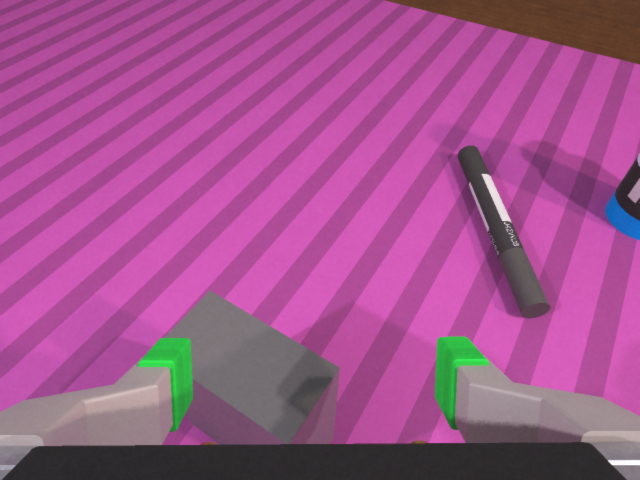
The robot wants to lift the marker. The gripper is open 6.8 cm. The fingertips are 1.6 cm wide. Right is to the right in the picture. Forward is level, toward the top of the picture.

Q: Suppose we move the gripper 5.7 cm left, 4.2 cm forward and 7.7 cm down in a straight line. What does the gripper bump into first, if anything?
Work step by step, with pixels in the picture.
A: Path of the gripper's tip: (314, 368) to (190, 358)
Height above the table: 11.3 cm to 3.6 cm
After 4.9 cm, a finger hits the tall plastic block at (335, 371).
Answer: The tall plastic block
